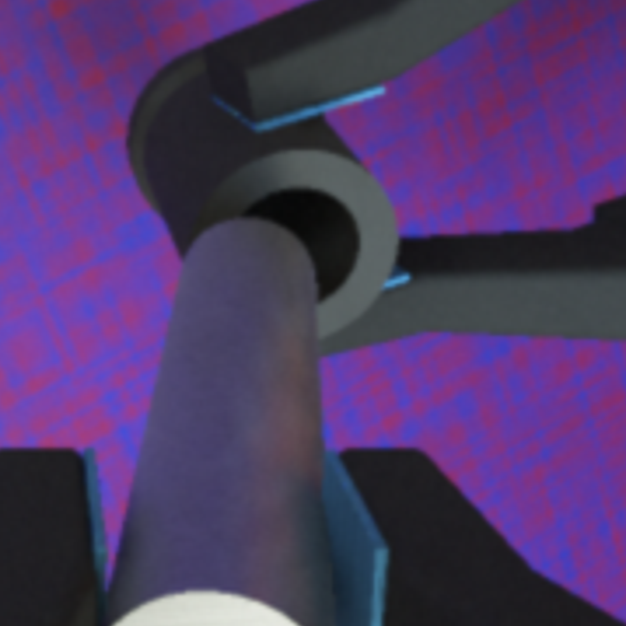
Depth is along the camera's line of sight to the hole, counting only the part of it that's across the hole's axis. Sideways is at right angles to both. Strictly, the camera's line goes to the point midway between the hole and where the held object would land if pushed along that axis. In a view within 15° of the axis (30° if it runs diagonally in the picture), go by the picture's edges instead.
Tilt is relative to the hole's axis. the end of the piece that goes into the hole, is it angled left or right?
right
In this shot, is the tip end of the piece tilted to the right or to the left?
It's tilted to the right.
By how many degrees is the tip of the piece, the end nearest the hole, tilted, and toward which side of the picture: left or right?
9° to the right
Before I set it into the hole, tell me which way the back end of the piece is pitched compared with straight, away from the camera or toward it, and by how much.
Toward the camera by 13°
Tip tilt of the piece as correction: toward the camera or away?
As correction, the tip should be tilted 13° toward the camera.
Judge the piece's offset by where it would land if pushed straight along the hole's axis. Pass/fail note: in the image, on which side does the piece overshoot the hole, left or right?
Left
